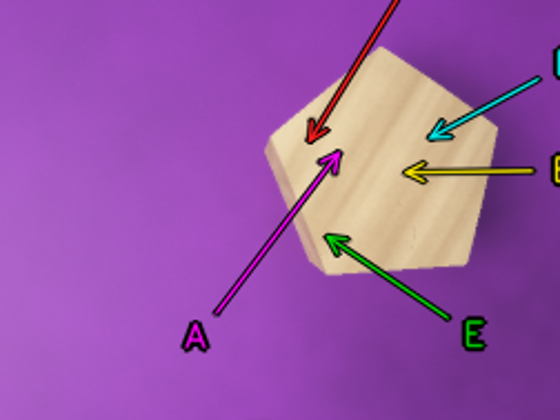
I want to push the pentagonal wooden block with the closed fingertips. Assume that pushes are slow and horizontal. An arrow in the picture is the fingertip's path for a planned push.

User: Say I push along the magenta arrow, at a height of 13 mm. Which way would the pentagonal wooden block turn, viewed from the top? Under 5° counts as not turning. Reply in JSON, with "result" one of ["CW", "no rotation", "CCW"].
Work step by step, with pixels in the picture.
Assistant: The push goes from (216, 313) to (338, 153).
In the picture, it goes mostly up.
The center of mass is at (375, 172). Projected to the push's height, it's at (369, 174).
The push's line passes left of the center of mass.
Pushing up, left of the center of mass, turns it clockwise.
Answer: {"result": "CW"}
